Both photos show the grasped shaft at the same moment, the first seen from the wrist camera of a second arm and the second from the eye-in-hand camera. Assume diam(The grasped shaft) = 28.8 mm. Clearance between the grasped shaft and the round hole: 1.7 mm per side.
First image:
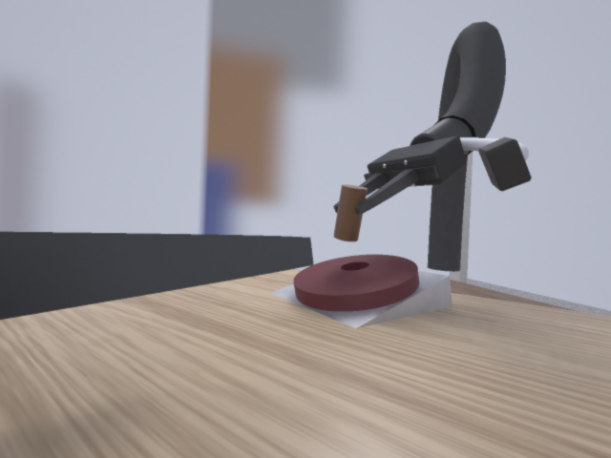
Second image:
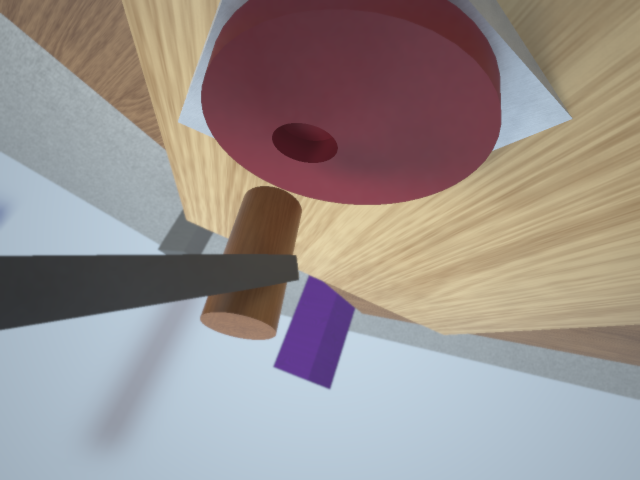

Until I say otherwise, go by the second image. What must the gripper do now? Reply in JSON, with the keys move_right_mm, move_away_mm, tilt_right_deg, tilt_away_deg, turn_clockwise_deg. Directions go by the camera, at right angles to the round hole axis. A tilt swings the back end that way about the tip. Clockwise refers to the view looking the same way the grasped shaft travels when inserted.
{"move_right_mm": 9.4, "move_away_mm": -10.9, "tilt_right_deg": 3, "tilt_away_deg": 17, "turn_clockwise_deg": 0}
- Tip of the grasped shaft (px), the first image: [345, 237]
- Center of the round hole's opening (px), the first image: [354, 265]
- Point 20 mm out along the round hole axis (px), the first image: [352, 248]
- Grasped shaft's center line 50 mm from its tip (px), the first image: [353, 195]
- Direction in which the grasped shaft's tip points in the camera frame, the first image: [-0.13, 0.96, 0.26]
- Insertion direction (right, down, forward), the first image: [0.16, 0.98, 0.15]
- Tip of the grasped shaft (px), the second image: [272, 207]
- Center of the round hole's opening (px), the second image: [304, 144]
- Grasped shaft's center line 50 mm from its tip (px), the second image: [245, 303]
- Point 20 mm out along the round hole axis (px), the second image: [298, 181]
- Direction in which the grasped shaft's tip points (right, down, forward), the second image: [0.13, -0.81, 0.57]
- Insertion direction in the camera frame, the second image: [0.14, -0.95, 0.29]
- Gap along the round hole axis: 31 mm
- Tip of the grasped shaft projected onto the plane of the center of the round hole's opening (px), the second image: [283, 152]
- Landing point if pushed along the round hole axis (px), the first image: [349, 263]
